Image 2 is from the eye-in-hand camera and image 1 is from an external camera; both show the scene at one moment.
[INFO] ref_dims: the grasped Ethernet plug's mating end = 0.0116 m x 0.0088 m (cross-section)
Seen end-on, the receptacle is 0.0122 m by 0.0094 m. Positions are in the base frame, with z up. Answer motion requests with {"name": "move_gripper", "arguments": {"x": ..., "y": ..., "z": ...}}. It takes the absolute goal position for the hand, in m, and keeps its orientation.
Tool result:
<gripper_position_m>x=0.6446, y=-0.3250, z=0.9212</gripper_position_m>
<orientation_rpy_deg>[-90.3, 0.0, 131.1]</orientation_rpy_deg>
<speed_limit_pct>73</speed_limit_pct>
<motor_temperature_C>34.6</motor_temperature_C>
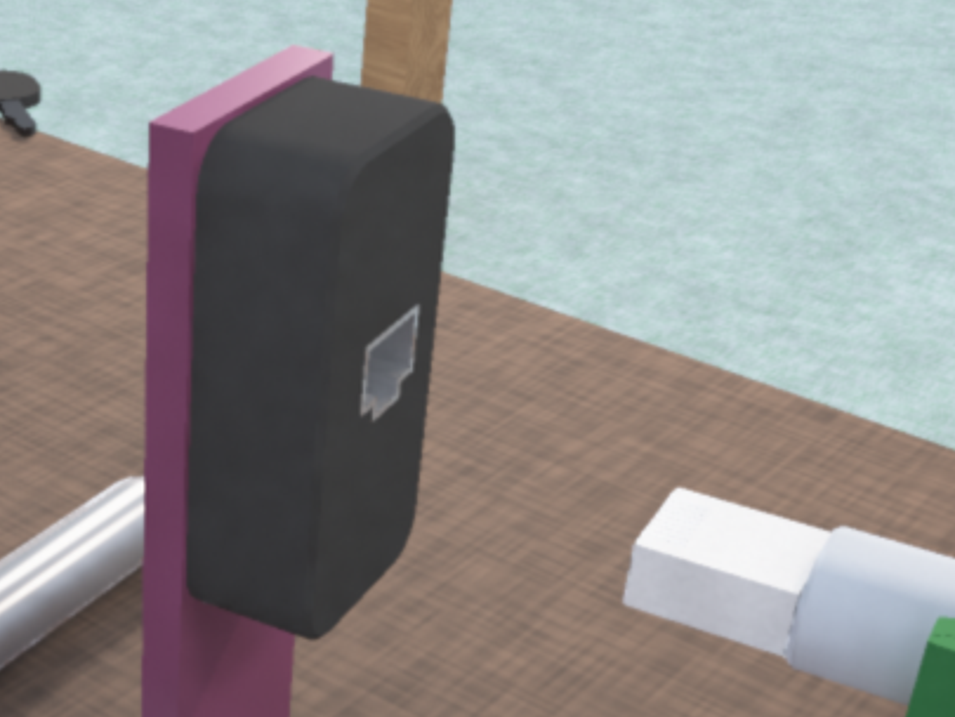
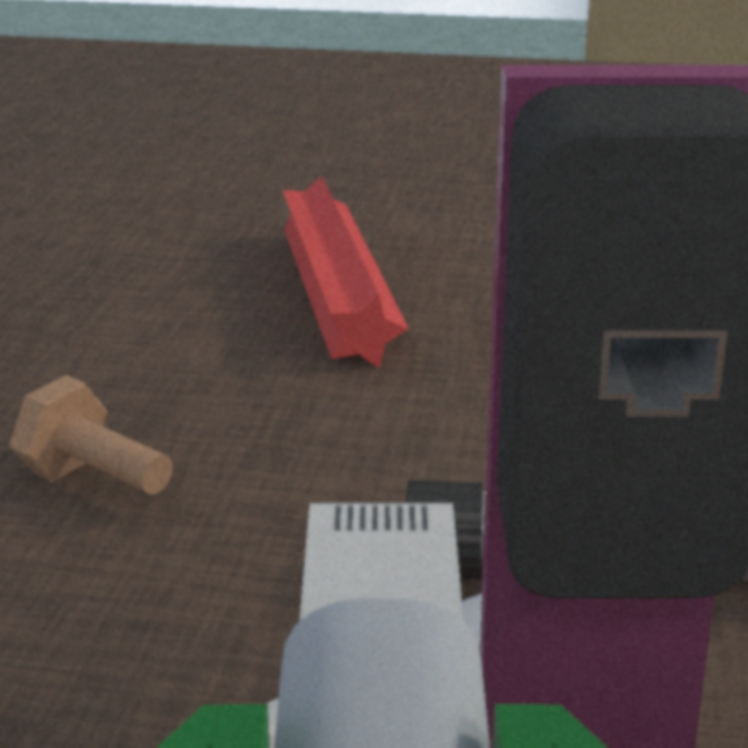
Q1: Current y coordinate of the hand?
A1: -0.3250

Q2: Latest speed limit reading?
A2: 73%
